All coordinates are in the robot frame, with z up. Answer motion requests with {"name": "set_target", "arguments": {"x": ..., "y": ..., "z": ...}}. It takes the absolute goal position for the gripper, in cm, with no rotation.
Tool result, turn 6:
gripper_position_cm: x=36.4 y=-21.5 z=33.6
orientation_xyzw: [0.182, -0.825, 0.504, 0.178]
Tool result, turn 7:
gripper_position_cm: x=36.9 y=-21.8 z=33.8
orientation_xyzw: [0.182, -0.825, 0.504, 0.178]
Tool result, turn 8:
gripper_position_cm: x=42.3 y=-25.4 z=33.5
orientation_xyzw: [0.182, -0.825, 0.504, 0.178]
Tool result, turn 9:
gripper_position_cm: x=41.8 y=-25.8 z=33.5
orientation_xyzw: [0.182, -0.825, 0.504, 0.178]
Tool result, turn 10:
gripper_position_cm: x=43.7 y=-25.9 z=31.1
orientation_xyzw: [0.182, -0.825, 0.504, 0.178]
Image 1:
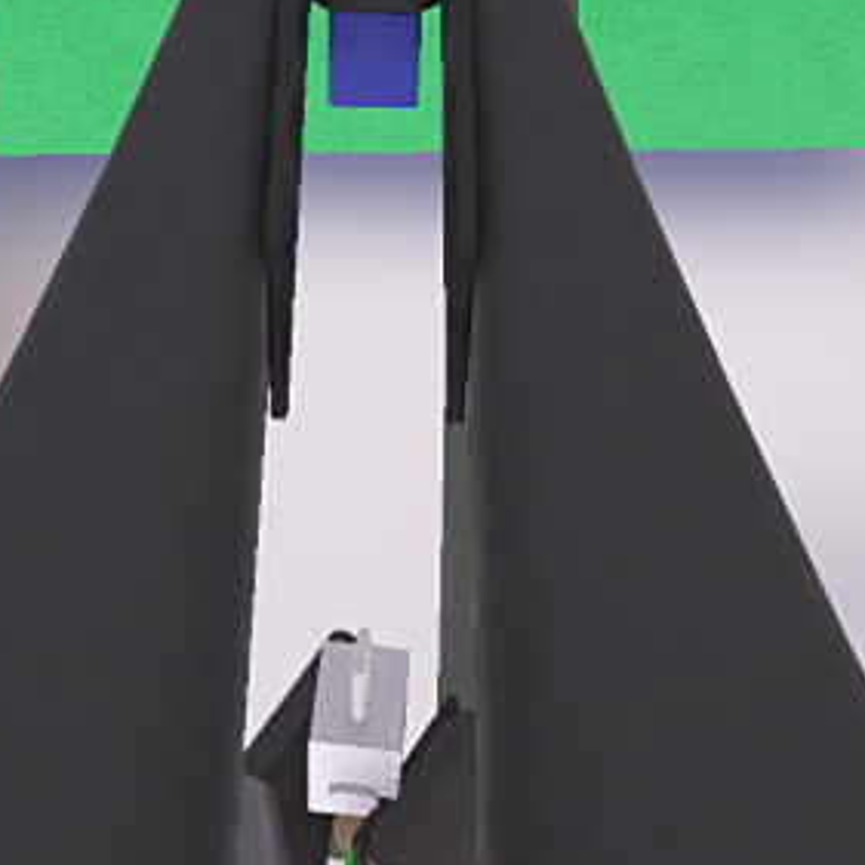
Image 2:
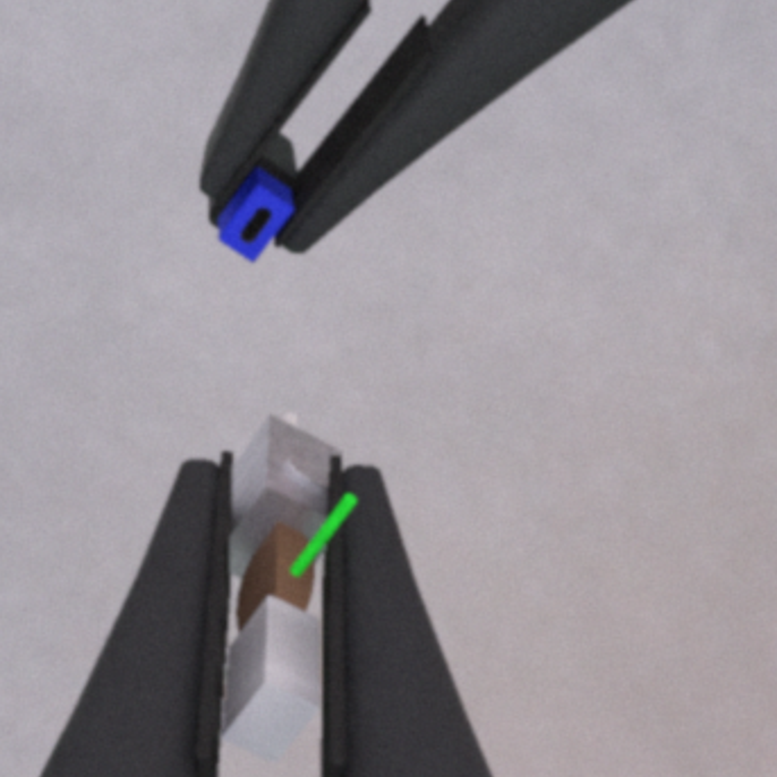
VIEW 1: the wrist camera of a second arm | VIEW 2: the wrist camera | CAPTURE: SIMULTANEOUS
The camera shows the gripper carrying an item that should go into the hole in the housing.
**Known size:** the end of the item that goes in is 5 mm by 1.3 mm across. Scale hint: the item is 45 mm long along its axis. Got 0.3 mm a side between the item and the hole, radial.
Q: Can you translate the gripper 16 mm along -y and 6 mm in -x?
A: {"name": "set_target", "arguments": {"x": 43.1, "y": -27.5, "z": 31.1}}
